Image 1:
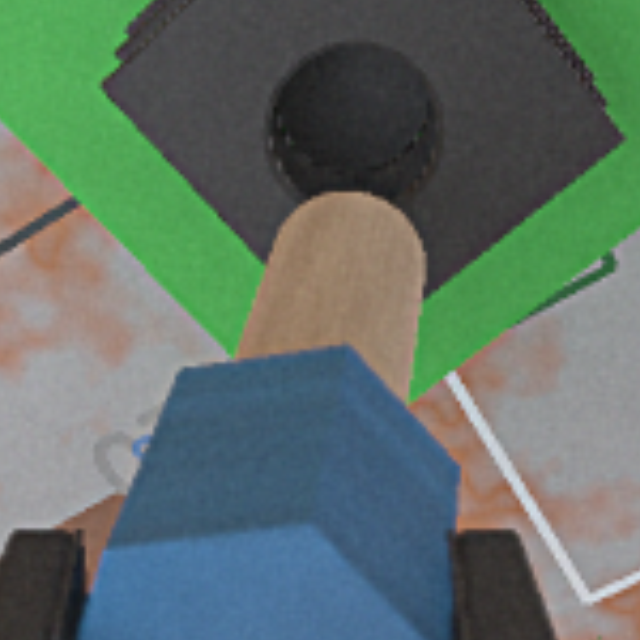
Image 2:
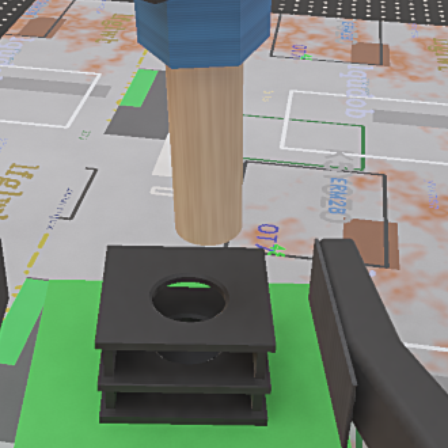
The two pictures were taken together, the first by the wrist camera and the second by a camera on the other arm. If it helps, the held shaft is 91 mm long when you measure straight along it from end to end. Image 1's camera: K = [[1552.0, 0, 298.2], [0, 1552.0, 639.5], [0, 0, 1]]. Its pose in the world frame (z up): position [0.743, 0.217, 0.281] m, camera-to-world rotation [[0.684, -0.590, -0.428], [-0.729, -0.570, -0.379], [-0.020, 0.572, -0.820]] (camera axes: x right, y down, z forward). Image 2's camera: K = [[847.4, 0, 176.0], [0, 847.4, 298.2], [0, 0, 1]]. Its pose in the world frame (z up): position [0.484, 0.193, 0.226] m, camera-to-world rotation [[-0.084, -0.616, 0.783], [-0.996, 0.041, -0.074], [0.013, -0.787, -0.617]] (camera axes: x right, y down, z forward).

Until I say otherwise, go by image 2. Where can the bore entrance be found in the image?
[189, 296]
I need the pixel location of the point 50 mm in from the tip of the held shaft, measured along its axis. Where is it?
[204, 67]
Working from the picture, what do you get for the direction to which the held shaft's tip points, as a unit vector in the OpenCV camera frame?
[0.05, 0.74, 0.67]
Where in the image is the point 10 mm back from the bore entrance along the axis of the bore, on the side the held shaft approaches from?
[189, 271]
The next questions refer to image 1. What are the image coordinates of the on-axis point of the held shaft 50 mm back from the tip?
[303, 451]
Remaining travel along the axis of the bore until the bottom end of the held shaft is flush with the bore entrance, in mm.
31 mm
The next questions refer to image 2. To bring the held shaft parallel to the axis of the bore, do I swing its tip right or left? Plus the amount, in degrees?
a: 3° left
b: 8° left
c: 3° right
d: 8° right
a
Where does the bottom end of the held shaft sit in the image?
[208, 224]
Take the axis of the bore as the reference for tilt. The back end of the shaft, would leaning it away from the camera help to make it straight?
Yes
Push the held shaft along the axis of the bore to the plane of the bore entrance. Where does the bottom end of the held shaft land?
[205, 307]
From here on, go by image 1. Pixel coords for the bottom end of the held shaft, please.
[348, 267]
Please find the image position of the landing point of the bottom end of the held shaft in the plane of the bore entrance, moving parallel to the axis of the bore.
[346, 186]
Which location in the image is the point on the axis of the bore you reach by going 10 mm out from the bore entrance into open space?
[354, 157]
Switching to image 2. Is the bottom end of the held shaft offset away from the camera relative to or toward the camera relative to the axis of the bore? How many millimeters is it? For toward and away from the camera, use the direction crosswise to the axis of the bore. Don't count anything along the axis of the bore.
Toward, 5 mm
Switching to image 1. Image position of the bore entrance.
[353, 135]
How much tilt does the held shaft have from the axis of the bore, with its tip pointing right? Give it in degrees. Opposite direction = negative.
6
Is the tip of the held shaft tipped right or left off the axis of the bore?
Right
